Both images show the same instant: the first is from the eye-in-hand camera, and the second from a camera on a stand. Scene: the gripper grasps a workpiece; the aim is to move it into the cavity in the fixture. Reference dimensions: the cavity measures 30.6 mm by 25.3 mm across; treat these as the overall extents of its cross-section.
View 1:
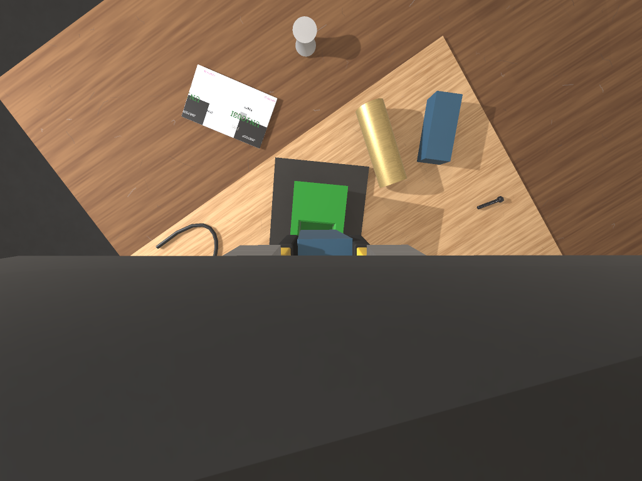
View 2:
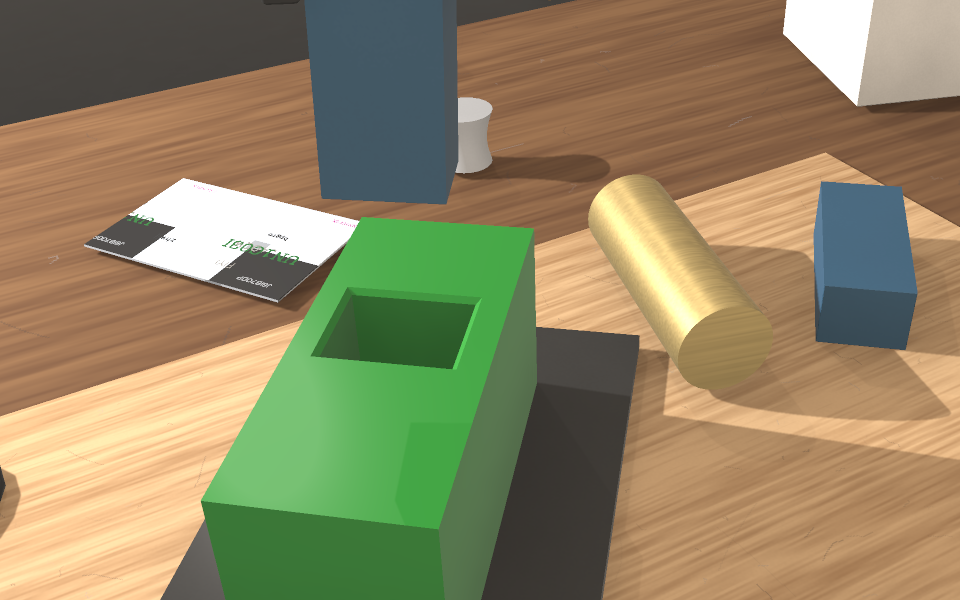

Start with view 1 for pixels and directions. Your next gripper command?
Tilt the workpiece's back end 2 degrees left and 2 degrees down in the image, pivoting on its tip. Roll it 6 degrees clockwise, as seen from its back end. Move the workpiece 1.7 mm left. Then guide it straight in.
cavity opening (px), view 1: [315, 237]
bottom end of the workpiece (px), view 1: [318, 243]
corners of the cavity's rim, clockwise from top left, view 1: [299, 221], [334, 224], [331, 252], [297, 249]
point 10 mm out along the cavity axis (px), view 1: [315, 238]
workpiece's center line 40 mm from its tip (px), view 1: [322, 252]
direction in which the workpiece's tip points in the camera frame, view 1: [-0.05, -0.09, 0.99]
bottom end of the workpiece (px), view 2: [392, 179]
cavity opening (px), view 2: [398, 325]
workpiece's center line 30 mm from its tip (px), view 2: [385, 41]
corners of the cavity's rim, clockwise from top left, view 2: [351, 290], [475, 300], [451, 365], [318, 353]
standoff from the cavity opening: 37.7 mm
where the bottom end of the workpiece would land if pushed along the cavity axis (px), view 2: [406, 325]
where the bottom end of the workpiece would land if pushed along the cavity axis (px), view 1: [317, 236]
